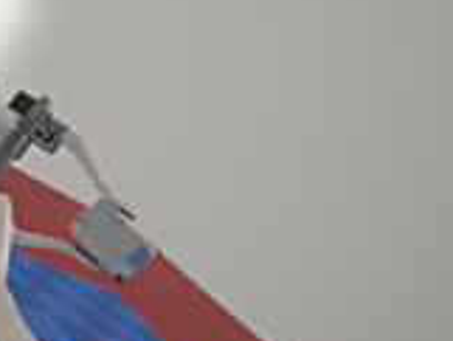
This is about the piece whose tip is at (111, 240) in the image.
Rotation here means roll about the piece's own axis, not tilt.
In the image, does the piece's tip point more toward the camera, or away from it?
Toward
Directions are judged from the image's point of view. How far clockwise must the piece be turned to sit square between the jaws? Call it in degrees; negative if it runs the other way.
-13
